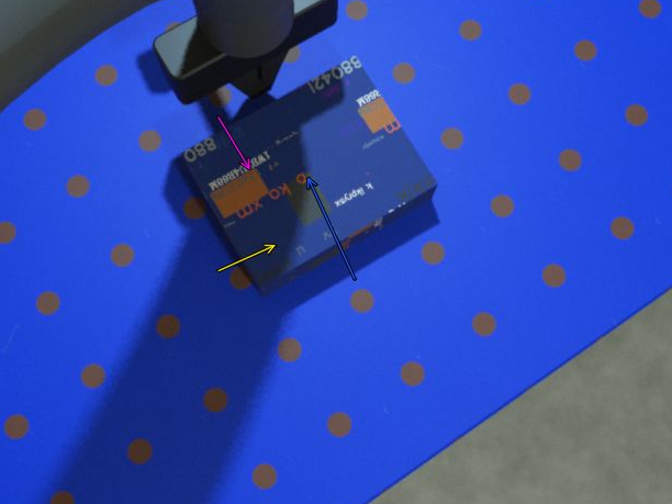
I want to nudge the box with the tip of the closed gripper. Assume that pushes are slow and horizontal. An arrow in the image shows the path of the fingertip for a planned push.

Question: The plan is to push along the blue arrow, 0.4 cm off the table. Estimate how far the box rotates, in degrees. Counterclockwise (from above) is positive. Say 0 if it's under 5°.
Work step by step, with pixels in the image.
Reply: The push goes from [354, 279] to [308, 178].
In the image, it goes mostly up.
The center of mass is at [309, 176]. Projected to the push's height, it's at [309, 182].
The push's line passes through the center of mass.
Pushing up, through the center of mass, slides it with almost no turn.
Answer: 0
